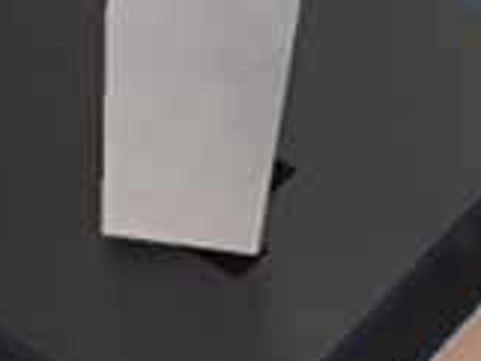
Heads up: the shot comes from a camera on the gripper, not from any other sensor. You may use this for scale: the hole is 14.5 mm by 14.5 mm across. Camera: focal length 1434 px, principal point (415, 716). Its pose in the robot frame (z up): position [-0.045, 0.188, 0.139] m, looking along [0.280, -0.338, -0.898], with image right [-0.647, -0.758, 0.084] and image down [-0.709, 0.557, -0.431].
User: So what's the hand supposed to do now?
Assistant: Tilt the held peg's rear end 7° to the left and 5° further from the camera, pivoting on its tip. Twist it 36° clockwise, as seen from its rear end. Move the held peg 4 mm to the right. Then slide it straight in.
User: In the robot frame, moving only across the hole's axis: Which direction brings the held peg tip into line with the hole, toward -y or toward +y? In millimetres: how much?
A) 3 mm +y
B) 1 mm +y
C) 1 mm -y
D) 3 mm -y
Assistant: D
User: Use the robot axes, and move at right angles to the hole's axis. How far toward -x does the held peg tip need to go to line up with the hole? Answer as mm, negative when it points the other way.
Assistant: 2
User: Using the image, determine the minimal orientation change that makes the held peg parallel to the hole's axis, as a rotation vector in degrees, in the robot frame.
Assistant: [-3, 8, 0]
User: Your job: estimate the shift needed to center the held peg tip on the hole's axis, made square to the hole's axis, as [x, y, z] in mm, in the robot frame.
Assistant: [-2.3, -2.8, 0.0]
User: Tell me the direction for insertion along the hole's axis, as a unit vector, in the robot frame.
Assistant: [0.00, 0.00, -1.00]
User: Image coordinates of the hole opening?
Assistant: (224, 197)
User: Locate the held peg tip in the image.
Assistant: (184, 183)
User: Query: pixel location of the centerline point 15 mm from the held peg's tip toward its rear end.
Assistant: (196, 58)
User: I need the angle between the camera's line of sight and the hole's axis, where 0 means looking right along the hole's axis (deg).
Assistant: 45°
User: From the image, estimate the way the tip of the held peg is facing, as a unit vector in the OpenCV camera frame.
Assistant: [-0.21, 0.35, 0.91]
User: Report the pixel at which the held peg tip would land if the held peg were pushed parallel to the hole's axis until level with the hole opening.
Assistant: (185, 195)
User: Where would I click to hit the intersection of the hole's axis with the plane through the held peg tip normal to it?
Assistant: (224, 184)
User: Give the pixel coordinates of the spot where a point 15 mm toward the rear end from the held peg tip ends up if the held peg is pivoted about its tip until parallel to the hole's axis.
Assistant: (174, 44)
